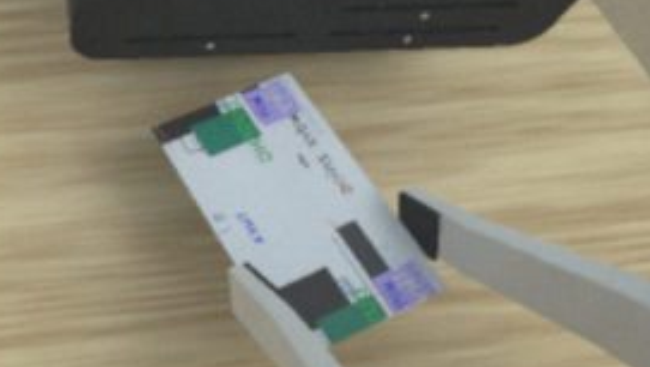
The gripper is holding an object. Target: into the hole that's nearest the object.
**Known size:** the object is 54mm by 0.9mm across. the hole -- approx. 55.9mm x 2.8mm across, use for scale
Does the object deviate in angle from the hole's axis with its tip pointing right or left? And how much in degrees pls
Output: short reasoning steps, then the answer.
Tip at (220, 100)
50 mm back along its center line: (304, 222)
If it were straight, that would be at (246, 237)
The difference has a component of 60.6 px right
At about 3.37 px/mm, that's 60.6 / 3.37 = 18.0 mm
Its tail end leans asin(18.0 / 50) = 21° that way, so its tip points left
Answer: Left, 21°

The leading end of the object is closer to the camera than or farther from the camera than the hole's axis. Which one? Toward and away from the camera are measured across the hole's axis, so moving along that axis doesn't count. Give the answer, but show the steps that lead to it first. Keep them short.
Tip at (220, 100), hole at (212, 37)
Gap along the axis ≈ 11.8 mm
Pushed straight in, it lands at (215, 70)
Its miss has a component of 32.9 px farther from the camera
Scale that way ≈ 1.66 px/mm
Offset = 32.9 / 1.66 = 19.8 mm
Answer: Farther

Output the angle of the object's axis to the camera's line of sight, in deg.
68°

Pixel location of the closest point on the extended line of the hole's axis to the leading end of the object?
(218, 68)
